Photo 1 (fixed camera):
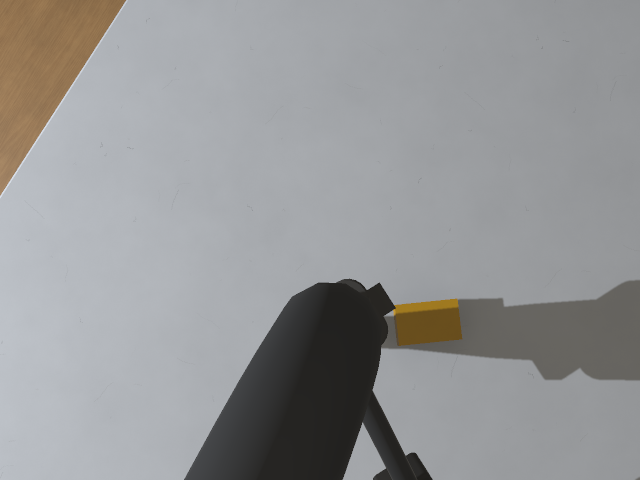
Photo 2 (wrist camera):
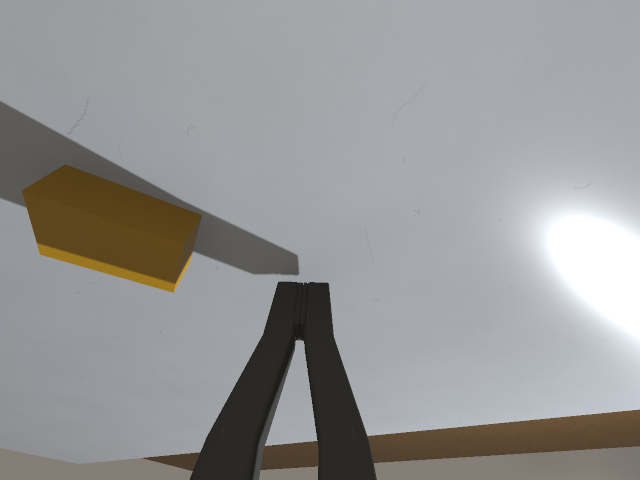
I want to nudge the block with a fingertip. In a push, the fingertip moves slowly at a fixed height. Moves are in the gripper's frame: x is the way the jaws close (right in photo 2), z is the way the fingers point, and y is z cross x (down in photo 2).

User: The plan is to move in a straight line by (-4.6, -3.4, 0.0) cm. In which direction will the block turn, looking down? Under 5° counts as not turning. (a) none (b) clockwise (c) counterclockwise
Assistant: c

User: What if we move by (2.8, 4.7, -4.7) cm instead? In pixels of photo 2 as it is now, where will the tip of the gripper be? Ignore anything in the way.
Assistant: (363, 443)
